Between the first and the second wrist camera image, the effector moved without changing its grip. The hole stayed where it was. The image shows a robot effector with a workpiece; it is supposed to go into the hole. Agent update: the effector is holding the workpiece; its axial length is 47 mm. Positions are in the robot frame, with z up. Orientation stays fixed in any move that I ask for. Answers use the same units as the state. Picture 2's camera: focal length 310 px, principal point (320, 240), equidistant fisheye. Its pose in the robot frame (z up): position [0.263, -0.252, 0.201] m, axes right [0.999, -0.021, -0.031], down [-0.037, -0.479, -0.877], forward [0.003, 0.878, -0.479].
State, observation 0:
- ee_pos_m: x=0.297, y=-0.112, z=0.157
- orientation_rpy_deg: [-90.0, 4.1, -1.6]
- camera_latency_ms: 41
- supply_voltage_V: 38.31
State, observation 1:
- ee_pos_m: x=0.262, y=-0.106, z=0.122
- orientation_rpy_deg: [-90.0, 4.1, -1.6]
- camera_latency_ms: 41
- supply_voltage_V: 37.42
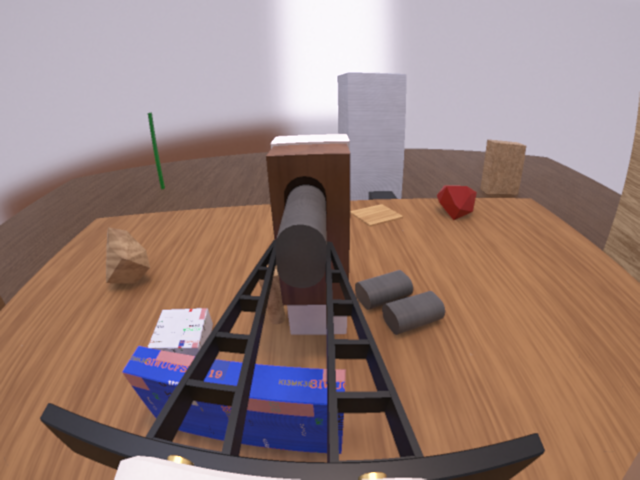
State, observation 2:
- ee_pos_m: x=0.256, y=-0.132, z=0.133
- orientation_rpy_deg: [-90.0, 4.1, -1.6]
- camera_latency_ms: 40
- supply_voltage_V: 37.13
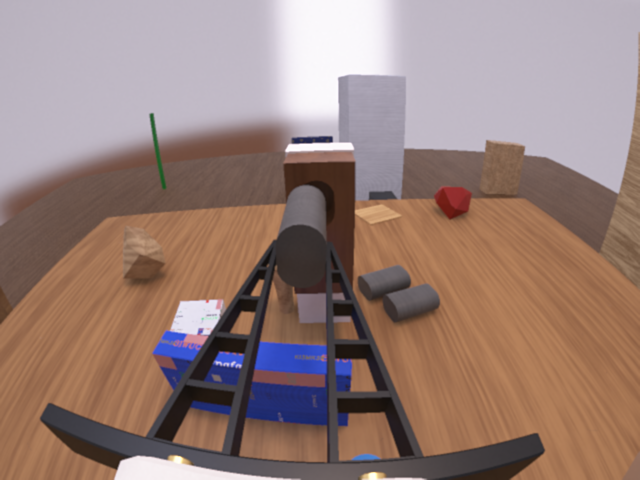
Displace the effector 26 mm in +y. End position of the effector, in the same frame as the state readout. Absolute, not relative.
x=0.256, y=-0.106, z=0.133
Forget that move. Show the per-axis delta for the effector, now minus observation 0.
x=-0.041, y=-0.020, z=-0.024
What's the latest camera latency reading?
40 ms
